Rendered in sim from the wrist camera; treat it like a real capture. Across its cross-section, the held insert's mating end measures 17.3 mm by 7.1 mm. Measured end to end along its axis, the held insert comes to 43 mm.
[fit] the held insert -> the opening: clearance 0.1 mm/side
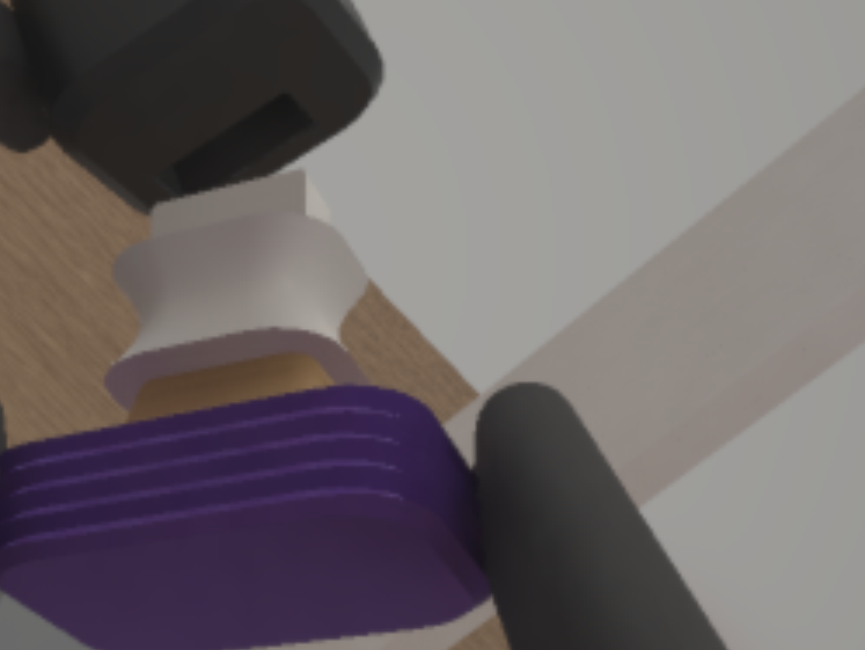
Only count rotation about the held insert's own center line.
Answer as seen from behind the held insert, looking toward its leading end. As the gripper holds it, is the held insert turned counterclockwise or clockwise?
counterclockwise
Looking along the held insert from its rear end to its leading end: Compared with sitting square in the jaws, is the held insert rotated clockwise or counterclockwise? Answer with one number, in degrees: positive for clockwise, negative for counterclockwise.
-23.4
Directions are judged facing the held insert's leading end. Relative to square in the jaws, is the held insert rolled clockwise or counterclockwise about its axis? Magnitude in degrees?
23.4 degrees clockwise
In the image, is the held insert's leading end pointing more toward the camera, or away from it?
away
